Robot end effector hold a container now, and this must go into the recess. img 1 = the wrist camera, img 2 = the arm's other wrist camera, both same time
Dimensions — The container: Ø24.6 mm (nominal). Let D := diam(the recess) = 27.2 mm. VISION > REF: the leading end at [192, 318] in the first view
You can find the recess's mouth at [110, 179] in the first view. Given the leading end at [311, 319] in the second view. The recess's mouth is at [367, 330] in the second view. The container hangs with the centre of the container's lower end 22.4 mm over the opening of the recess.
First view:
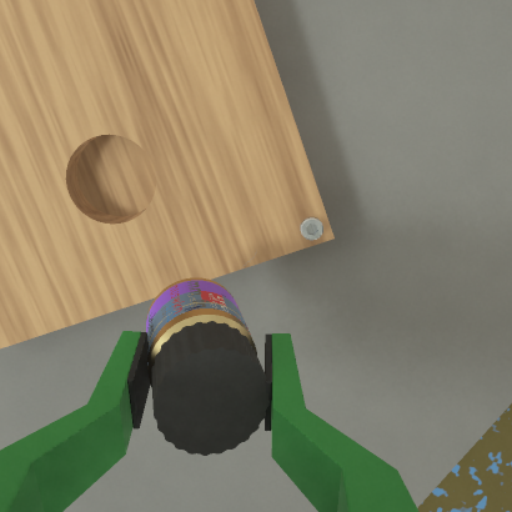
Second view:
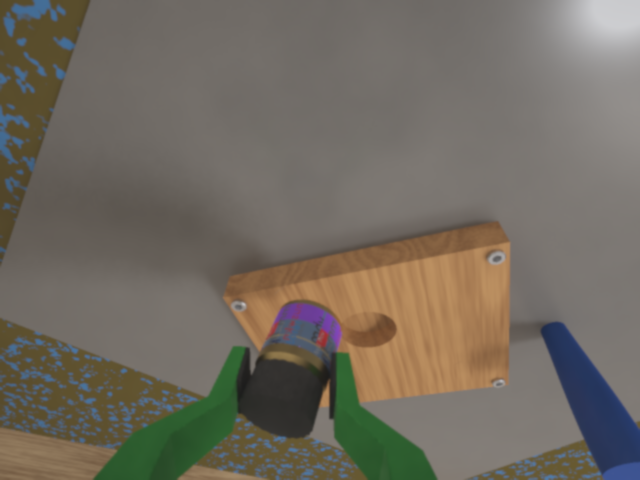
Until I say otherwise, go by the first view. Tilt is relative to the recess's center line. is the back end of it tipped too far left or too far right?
right
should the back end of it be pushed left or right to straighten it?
left
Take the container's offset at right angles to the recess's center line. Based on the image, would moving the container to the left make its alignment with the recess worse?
No
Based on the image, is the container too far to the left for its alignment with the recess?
No
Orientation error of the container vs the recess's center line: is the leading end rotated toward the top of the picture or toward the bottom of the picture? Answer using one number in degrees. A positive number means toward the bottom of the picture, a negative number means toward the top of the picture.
-1
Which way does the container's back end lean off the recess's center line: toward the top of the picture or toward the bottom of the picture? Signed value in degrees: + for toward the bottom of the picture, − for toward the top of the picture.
1
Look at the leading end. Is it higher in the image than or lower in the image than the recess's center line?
lower
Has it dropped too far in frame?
Yes
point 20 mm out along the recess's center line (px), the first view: [89, 193]
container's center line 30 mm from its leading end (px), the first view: [207, 379]
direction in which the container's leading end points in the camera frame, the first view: [-0.21, -0.18, 0.96]
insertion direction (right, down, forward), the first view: [0.03, -0.17, 0.99]
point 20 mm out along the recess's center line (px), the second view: [371, 368]
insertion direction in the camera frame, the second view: [0.03, -0.63, 0.78]
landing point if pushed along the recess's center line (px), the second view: [314, 277]
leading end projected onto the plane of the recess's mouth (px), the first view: [201, 287]
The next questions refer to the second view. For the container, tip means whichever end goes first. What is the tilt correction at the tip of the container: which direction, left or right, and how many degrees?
Left, 13°
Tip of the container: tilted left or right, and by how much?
Right by 13°
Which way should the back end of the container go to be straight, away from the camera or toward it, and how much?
Away from the camera, 2 degrees.
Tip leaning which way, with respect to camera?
Away from the camera.
